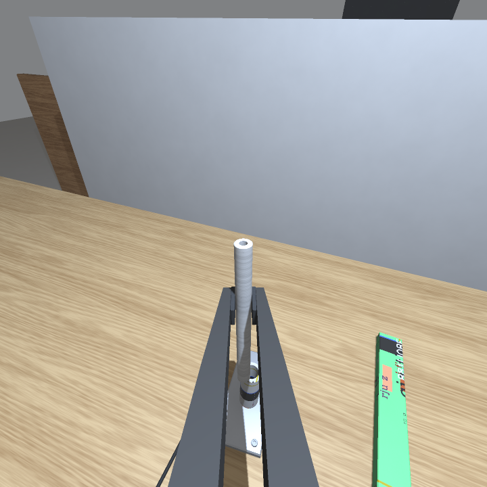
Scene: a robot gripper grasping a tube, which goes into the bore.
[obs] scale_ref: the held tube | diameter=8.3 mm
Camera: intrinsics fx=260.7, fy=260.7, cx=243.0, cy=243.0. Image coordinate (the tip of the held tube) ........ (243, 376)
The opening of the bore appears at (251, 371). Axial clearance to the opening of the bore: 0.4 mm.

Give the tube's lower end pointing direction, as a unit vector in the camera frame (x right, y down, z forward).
[0.00, 0.84, 0.54]

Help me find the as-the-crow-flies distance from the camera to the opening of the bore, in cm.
19.2 cm

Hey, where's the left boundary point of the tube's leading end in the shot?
(237, 375)

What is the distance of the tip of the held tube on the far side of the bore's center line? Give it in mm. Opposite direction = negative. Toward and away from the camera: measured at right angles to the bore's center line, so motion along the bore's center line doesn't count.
-4.0

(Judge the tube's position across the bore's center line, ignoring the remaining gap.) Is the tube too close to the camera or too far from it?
Too close

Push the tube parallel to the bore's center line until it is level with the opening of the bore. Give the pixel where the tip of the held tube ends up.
(243, 376)

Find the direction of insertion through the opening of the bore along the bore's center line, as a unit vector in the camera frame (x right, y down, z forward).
[-0.04, 0.81, 0.58]

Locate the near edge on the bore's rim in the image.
(251, 378)

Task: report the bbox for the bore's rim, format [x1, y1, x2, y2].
[244, 365, 258, 378]

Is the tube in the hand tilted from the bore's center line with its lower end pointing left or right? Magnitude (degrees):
3° right

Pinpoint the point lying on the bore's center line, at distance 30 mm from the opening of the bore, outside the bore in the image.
(254, 345)

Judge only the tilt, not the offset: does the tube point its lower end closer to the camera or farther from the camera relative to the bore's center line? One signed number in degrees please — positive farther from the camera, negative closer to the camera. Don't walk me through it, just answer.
-3

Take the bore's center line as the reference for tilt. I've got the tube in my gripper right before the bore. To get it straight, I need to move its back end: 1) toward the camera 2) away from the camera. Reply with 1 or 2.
1
